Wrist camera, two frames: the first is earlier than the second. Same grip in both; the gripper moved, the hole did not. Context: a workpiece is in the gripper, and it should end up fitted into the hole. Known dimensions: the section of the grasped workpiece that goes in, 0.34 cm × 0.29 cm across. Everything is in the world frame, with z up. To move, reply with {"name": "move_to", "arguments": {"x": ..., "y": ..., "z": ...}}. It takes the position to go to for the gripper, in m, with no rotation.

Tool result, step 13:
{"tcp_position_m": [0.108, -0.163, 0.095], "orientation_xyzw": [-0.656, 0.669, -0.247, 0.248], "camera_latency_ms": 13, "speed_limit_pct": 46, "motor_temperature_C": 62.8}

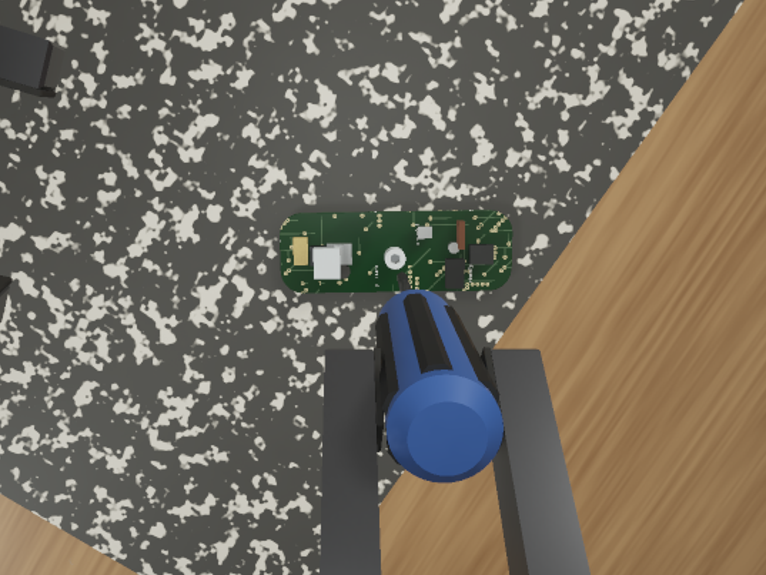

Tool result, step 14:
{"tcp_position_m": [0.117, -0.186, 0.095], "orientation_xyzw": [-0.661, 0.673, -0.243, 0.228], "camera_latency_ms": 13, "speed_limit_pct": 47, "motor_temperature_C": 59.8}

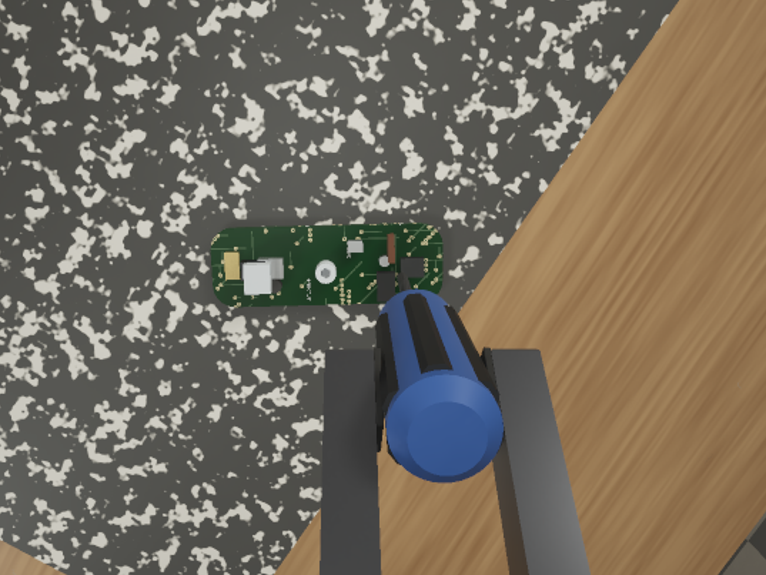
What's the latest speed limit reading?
47%
